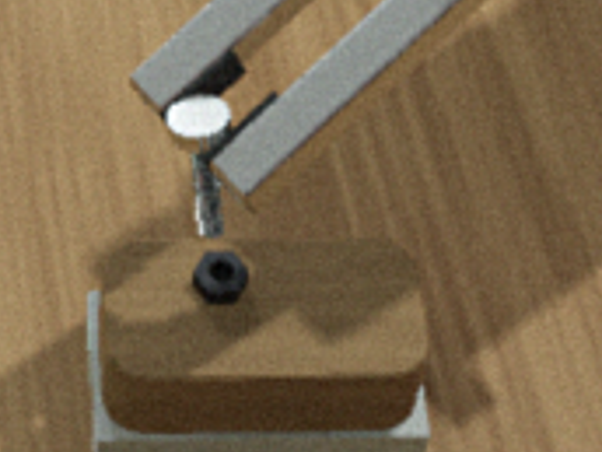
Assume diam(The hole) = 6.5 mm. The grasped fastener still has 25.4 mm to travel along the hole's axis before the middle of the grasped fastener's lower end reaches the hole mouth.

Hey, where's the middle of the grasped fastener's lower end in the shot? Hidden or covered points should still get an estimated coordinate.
(212, 231)
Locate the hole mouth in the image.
(221, 271)
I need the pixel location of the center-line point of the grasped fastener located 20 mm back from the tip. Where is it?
(204, 166)
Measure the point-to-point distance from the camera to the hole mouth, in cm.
64.3 cm
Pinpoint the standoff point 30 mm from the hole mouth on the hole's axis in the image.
(230, 198)
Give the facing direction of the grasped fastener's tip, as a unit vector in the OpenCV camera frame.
[0.13, 0.84, 0.52]
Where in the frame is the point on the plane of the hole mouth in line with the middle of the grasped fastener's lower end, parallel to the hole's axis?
(205, 292)
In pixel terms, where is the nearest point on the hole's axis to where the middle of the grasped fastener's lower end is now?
(228, 209)
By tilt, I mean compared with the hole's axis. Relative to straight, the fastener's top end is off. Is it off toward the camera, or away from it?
away
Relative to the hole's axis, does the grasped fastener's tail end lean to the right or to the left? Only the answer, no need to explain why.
left
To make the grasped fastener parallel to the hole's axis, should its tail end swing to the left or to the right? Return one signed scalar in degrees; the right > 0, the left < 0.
10
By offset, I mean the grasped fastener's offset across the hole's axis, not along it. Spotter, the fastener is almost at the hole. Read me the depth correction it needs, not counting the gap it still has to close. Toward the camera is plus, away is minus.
-6.7 mm
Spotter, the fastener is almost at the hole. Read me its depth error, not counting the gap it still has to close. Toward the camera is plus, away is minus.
+6.7 mm
